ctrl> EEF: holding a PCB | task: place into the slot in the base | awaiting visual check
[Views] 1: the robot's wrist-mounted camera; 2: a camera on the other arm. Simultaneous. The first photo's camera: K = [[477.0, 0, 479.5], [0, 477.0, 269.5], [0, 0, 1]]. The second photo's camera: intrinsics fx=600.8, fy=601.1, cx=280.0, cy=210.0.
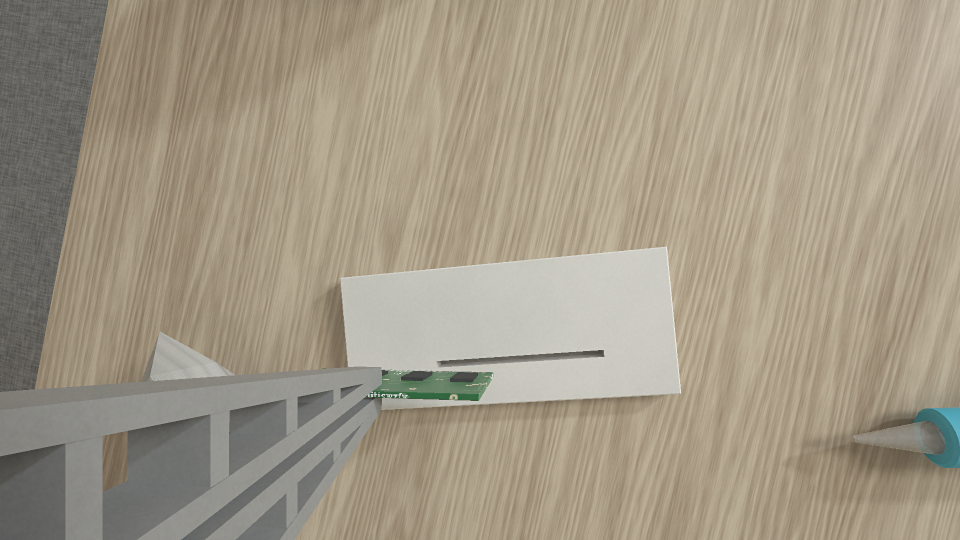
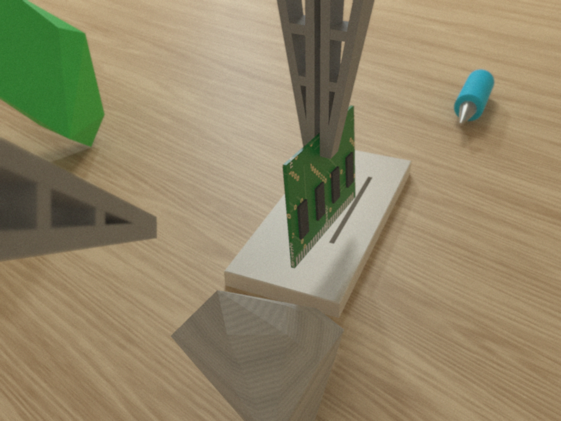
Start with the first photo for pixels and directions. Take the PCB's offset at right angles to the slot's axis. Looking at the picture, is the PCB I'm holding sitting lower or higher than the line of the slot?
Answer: lower
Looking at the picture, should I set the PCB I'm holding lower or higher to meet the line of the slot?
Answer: higher
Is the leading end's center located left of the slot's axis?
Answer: yes
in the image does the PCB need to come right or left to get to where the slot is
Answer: right
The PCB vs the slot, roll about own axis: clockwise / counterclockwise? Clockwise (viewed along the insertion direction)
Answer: clockwise
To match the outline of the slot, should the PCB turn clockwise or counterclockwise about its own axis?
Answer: counterclockwise
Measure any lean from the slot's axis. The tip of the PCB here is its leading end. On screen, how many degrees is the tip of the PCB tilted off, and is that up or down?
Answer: 5°, down
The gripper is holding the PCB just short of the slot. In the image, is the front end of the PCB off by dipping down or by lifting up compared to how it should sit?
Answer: down
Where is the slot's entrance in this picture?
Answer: [518, 359]
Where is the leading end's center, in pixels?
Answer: [407, 372]
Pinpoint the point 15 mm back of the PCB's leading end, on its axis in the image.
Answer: [394, 378]
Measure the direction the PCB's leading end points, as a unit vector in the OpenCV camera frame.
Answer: [0.11, 0.09, 0.99]
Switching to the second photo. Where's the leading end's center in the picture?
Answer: [326, 229]
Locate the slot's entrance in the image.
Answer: [352, 207]
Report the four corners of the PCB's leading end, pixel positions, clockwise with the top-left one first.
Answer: [351, 197], [354, 198], [295, 267], [292, 266]
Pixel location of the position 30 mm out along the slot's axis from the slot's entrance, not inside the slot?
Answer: [356, 149]
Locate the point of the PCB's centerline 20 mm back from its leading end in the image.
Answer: [324, 185]
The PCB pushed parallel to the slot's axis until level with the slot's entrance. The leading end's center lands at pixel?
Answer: [325, 253]
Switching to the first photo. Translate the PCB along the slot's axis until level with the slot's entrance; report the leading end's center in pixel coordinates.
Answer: [417, 365]
